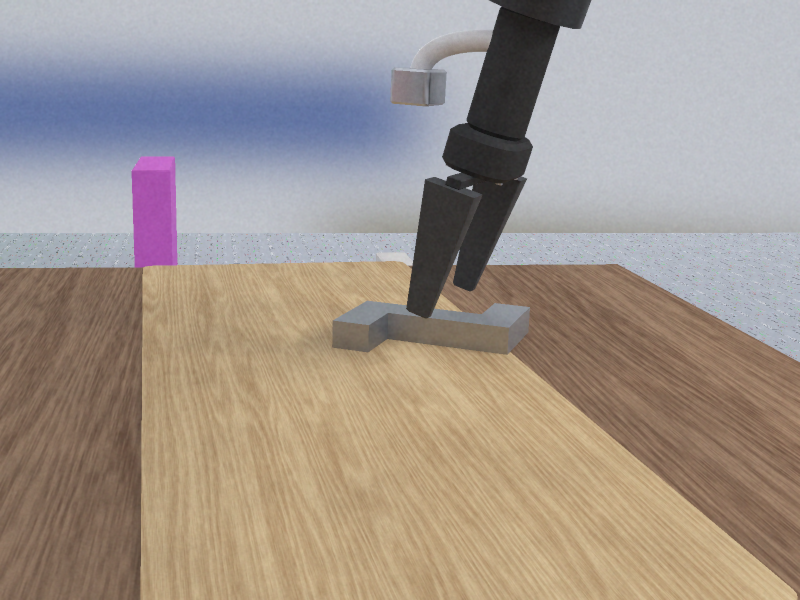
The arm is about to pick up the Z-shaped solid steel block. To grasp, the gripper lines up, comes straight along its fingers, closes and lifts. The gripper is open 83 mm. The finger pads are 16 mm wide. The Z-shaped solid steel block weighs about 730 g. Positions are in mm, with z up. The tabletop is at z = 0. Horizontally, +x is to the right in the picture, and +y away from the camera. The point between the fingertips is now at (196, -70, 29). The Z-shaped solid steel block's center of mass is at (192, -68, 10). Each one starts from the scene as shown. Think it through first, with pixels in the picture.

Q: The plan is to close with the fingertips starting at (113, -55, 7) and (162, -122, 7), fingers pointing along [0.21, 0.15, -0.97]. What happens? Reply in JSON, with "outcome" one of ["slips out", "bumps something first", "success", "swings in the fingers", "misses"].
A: Open fingertips: (324, 321) and (391, 350)
Their height above the table: 7 mm
Way in: clear.
The fingers overlap it by 14 mm from their tips.
Width at the pads: 37 mm
Once gripped, the pads press on it about 15° from head-on.
Weight: about 730 g
Center of mass: (434, 326)
That's more twist than the pads can resist.
Answer: {"outcome": "swings in the fingers"}

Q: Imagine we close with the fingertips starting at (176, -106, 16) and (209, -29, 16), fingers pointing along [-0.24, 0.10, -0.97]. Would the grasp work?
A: Open fingertips: (413, 332) and (455, 305)
Their height above the table: 16 mm
Way in: clear.
The fingers overlap it by 6 mm from their tips.
Width at the pads: 26 mm
Once gripped, the pads press on it head-on.
Weight: about 730 g
Center of mass: (434, 326)
The pads can hold that.
Answer: Yes.
